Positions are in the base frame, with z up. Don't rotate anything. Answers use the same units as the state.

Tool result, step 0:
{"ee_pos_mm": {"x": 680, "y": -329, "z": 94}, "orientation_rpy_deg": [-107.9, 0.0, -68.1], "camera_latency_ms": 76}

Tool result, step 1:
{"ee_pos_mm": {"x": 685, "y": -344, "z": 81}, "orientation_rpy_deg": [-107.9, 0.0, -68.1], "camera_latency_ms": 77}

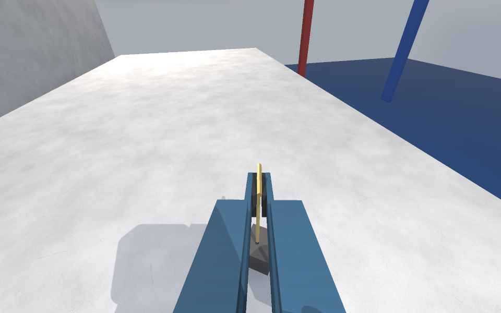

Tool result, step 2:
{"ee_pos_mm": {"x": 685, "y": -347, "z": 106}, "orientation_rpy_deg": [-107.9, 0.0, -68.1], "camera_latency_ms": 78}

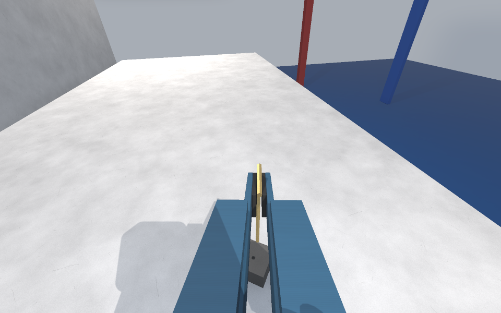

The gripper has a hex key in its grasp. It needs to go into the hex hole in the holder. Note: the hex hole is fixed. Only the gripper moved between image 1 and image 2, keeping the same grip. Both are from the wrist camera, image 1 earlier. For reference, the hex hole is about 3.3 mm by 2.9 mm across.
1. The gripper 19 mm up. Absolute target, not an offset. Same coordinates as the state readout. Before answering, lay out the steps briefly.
Now at {"x": 685, "y": -347, "z": 106}
Move by {"x": 0, "y": 0, "z": 19}
x: 685 + 0 = 685
y: -347 + 0 = -347
z: 106 + 19 = 125
So: {"x": 685, "y": -347, "z": 125}
